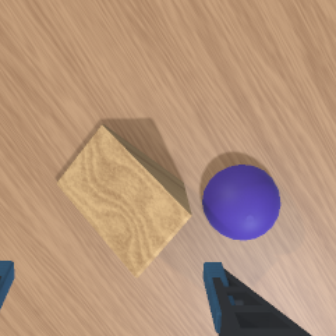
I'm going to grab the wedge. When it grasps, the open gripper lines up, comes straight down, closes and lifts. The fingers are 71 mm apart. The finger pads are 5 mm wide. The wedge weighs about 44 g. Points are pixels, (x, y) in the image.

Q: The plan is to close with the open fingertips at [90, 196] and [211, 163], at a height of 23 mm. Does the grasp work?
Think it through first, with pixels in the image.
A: Way in: clear.
The fingers overlap it by 9 mm from their tips.
They meet a corner or a slope.
That's too steep for friction to hold.
Answer: No
